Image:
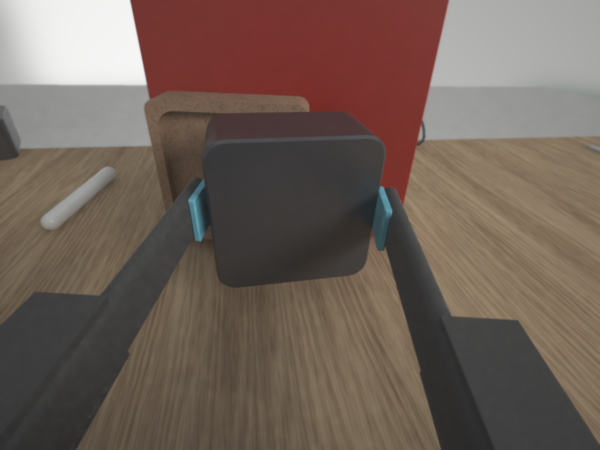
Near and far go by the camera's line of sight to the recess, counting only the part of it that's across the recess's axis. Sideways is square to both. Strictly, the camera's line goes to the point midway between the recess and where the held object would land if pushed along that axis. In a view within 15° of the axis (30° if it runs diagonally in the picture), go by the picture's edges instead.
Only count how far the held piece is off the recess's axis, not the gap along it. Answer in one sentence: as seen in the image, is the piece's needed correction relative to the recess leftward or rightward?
Its needed correction is leftward.

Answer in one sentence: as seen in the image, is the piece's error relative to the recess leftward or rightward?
Its error is rightward.

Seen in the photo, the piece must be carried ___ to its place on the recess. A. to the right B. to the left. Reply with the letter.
B

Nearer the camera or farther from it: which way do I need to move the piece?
Farther from it.

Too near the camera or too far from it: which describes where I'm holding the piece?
Too near the camera.

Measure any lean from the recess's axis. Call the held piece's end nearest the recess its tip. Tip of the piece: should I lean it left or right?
Right.

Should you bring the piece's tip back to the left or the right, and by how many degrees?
The right, 13°
